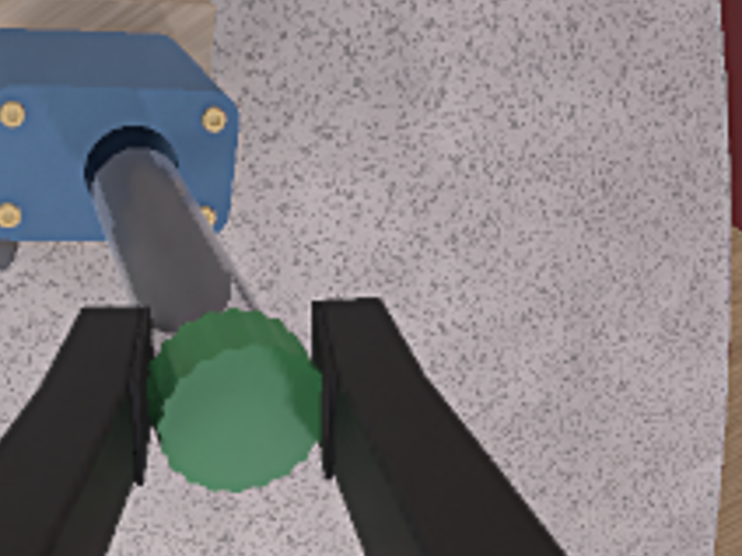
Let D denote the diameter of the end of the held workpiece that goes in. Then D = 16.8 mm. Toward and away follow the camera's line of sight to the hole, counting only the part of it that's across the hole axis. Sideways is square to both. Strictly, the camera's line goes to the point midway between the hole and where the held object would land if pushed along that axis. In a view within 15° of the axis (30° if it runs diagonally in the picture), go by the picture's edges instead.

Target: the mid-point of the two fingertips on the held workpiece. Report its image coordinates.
[232, 350]
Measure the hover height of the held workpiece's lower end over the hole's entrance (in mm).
10.1 mm
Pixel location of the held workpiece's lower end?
[136, 189]
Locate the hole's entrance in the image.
[131, 171]
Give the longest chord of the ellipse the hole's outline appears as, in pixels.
95 px
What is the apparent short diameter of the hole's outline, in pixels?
88 px
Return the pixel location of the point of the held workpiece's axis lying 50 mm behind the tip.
[193, 310]
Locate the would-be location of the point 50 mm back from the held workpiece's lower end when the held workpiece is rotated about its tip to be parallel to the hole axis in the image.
[194, 309]
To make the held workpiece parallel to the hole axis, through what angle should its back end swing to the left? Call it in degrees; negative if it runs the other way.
0
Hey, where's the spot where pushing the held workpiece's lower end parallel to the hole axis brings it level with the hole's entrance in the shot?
[127, 171]
